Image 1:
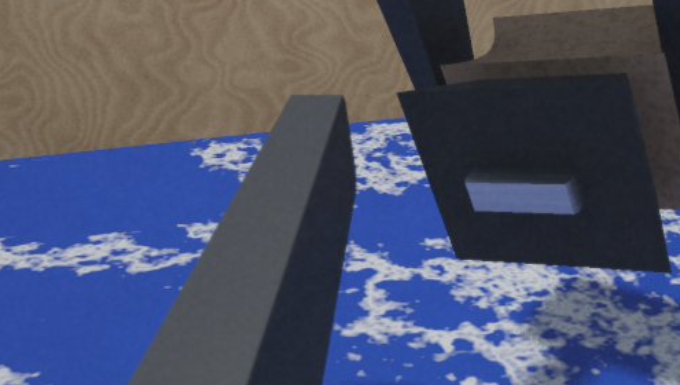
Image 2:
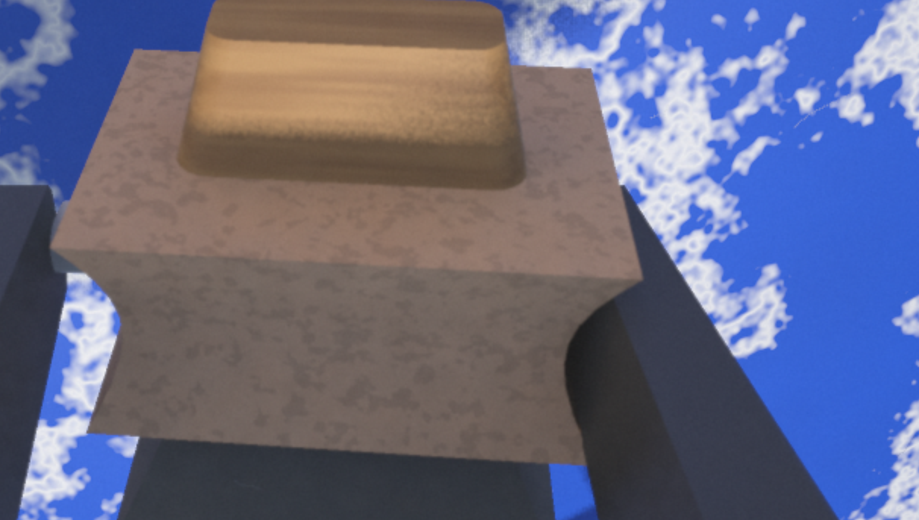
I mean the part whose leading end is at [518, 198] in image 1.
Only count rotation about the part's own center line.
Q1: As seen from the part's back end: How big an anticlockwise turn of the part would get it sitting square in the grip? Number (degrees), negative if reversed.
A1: 4.8
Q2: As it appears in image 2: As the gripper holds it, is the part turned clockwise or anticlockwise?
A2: Clockwise
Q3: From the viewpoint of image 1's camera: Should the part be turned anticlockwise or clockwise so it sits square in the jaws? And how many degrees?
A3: Clockwise, 4.8 degrees
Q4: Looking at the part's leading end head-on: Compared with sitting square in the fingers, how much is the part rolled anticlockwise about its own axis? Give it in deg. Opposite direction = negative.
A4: 4.8
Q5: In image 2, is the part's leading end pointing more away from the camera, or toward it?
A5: Away
